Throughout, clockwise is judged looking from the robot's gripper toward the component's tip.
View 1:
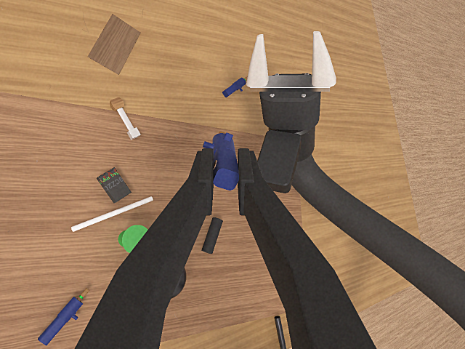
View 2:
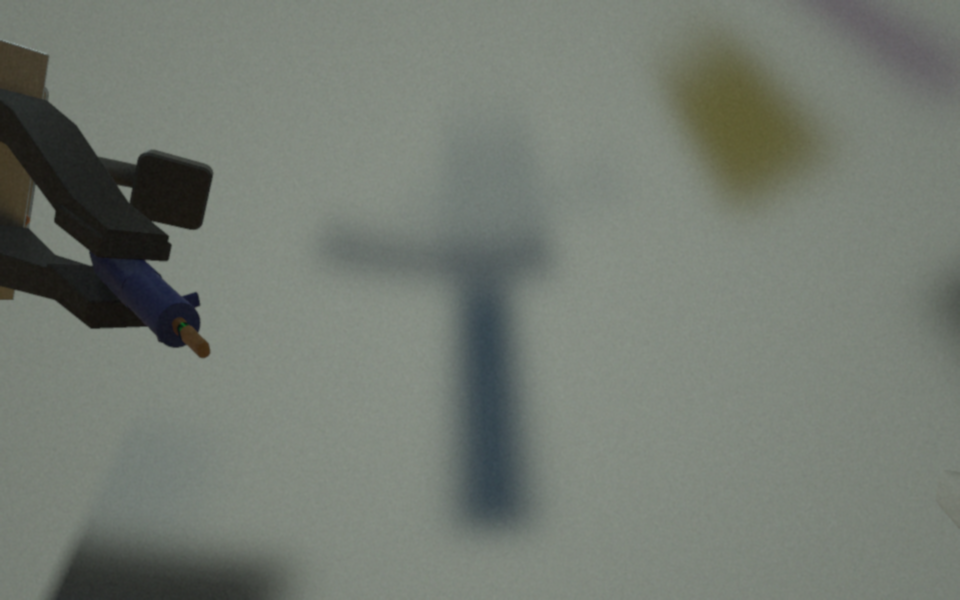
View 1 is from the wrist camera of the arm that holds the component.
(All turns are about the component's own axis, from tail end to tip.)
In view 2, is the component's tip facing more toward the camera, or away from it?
Toward

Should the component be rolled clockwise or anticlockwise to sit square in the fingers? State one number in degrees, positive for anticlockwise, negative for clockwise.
22

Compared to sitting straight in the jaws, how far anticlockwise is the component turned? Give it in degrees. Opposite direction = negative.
-22
